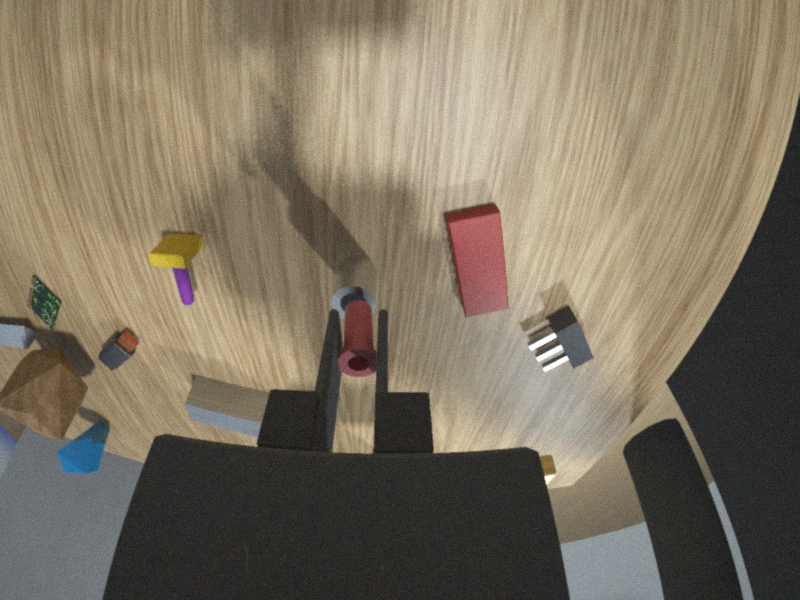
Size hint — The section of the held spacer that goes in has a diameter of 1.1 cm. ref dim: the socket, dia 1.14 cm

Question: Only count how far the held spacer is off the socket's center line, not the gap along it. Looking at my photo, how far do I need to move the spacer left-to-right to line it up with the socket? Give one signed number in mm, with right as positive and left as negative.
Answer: -2.3 mm
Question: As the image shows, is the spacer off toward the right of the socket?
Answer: Yes
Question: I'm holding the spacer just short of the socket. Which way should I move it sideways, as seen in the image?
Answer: Left.
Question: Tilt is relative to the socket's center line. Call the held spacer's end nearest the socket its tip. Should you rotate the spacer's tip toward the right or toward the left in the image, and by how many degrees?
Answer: Toward the right, 4°
